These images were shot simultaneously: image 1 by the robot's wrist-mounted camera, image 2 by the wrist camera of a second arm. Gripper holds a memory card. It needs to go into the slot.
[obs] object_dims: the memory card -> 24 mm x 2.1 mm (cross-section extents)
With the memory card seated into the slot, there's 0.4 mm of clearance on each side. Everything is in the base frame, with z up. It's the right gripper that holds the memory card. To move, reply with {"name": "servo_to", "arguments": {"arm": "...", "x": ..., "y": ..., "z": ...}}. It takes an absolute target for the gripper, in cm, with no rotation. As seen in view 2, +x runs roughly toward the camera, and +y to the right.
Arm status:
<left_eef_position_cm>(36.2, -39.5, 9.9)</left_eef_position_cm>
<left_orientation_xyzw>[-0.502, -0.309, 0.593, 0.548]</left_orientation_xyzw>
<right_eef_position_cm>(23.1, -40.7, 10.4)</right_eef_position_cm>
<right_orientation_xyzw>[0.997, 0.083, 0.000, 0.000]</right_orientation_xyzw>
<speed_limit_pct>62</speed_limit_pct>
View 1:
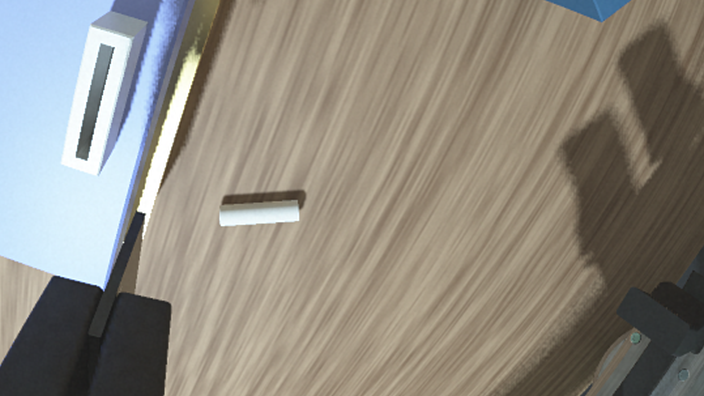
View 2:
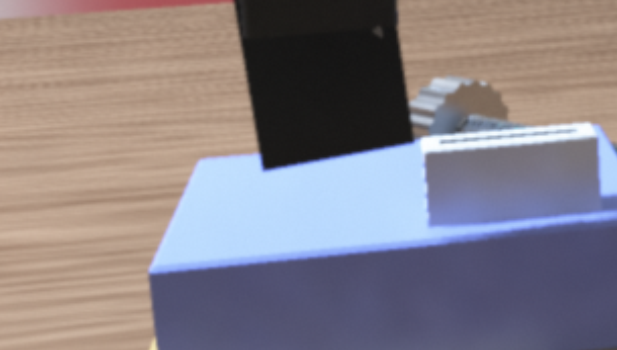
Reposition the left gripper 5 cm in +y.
{"name": "servo_to", "arguments": {"arm": "left", "x": 36.2, "y": -34.5, "z": 9.9}}
